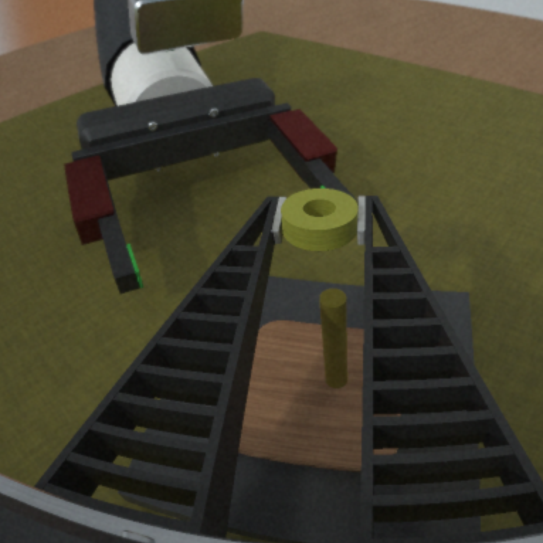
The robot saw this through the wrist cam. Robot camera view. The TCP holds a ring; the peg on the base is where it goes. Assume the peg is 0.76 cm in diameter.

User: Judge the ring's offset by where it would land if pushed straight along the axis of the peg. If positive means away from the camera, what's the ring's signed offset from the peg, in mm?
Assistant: +14.6 mm
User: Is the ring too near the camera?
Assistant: No
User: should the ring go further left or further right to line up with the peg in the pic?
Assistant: further right
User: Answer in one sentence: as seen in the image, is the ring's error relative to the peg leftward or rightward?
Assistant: Its error is leftward.
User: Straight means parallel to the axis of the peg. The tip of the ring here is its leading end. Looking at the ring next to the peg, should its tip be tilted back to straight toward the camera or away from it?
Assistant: Its tip should be tilted back away from the camera.
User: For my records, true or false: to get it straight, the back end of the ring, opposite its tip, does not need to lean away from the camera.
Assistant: True
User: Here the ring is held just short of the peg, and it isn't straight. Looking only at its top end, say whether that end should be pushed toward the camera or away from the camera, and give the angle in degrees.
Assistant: Toward the camera, 3°
